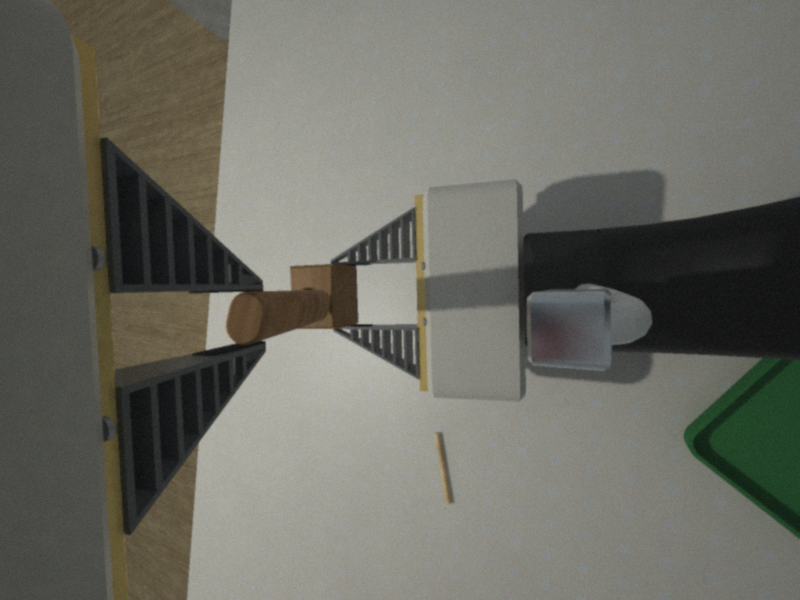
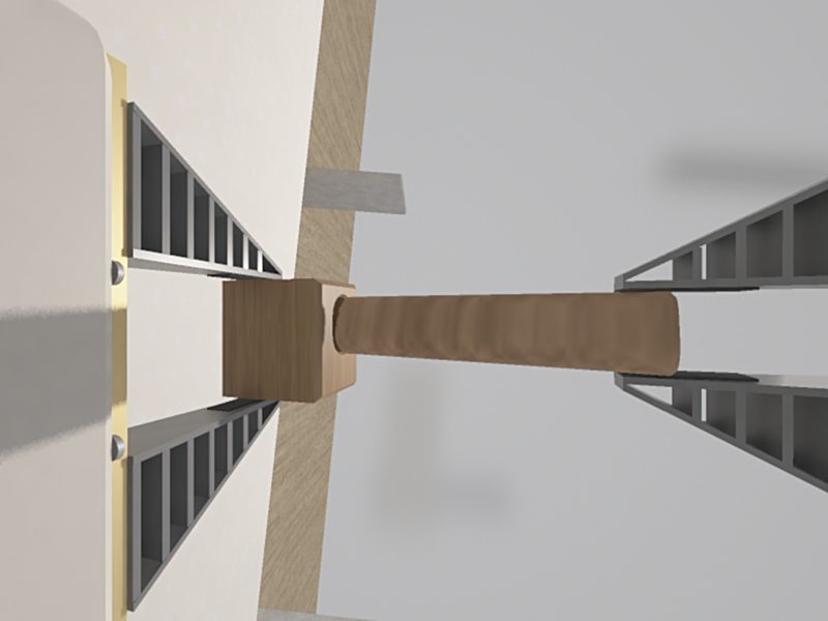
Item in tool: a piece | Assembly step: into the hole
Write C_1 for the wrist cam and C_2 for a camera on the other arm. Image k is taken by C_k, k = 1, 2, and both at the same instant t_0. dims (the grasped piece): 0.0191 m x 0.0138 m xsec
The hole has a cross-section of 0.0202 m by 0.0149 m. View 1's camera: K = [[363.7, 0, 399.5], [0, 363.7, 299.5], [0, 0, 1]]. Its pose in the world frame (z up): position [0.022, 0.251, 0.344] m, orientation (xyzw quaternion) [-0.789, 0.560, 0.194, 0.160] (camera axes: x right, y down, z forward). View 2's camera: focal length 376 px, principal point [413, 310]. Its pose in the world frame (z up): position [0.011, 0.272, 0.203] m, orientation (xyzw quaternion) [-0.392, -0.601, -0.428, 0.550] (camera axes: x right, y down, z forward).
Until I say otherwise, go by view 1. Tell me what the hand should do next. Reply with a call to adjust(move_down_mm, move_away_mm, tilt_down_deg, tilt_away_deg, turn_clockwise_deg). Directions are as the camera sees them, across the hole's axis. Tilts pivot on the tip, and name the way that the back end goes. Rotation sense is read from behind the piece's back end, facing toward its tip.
adjust(-1.2, 9.8, -1, 12, -16)
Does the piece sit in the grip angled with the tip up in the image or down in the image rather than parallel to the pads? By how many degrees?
0.2 degrees down
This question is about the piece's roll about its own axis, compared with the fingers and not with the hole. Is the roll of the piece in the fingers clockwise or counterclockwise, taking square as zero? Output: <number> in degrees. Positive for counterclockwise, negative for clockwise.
-16.2
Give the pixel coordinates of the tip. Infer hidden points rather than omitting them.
[318, 305]
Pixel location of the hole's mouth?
[309, 304]
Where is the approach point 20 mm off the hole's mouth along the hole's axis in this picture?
[291, 306]
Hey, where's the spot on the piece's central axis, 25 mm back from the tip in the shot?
[305, 307]
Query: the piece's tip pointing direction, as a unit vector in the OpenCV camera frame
[0.06, -0.04, 1.00]
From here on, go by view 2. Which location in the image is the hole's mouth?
[343, 324]
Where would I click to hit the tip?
[347, 324]
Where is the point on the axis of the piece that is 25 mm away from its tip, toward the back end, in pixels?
[414, 326]
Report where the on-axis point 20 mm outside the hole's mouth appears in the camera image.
[395, 325]
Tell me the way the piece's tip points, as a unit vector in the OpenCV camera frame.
[-0.89, 0.00, 0.46]
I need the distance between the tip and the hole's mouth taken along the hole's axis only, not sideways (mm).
6
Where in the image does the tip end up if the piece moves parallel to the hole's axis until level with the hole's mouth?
[330, 324]
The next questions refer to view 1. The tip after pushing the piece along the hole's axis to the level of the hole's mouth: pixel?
[323, 304]
